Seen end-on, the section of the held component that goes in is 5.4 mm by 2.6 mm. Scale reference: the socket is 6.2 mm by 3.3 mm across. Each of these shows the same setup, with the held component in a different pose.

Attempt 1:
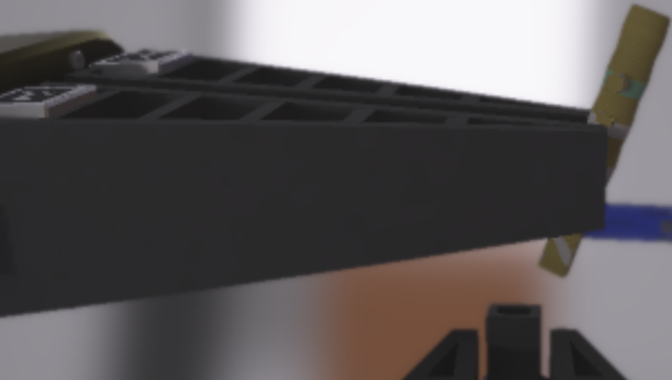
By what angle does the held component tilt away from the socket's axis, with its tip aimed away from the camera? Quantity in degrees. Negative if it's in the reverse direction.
1
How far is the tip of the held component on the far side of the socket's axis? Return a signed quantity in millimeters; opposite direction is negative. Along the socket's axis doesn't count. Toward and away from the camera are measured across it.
-1.5

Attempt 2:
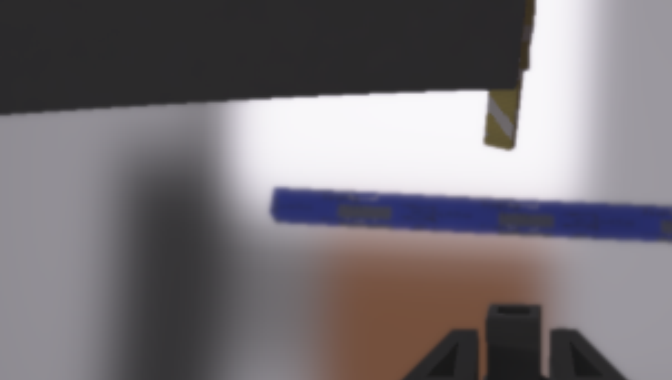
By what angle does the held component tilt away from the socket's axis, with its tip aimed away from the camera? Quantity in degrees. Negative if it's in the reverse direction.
5
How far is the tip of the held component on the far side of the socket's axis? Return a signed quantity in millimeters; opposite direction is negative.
-0.9

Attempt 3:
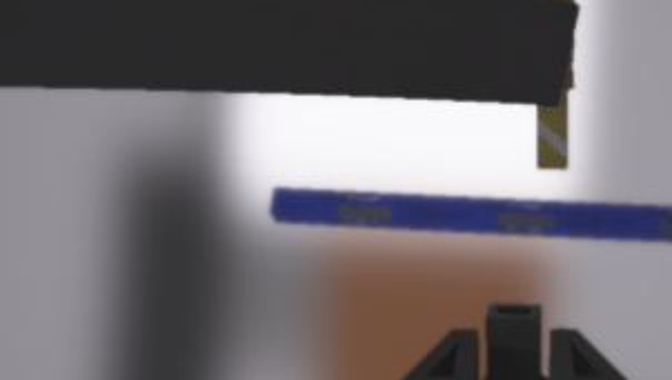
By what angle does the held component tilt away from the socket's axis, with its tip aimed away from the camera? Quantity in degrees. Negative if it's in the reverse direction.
2
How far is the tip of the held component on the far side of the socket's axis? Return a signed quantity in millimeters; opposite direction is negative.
-0.3

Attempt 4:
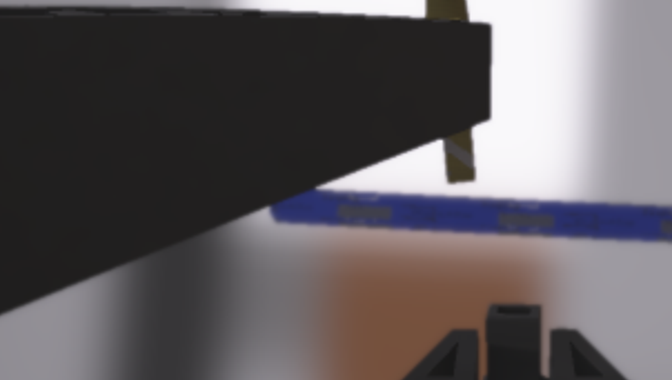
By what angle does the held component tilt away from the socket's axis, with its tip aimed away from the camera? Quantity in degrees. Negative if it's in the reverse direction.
5
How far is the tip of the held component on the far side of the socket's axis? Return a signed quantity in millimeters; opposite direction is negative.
6.2

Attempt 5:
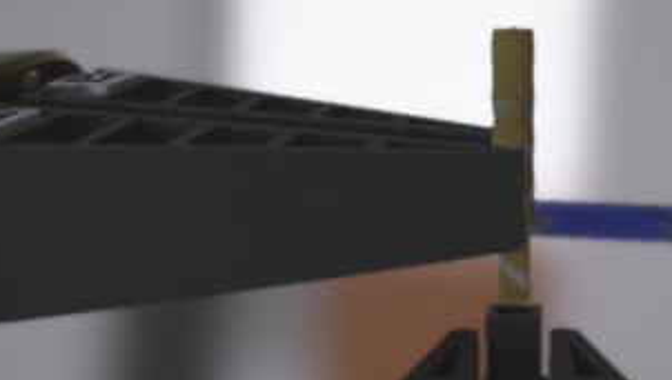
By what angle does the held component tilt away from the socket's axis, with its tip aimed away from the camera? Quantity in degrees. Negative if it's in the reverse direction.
0
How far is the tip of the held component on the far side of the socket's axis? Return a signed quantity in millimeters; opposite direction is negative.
0.0
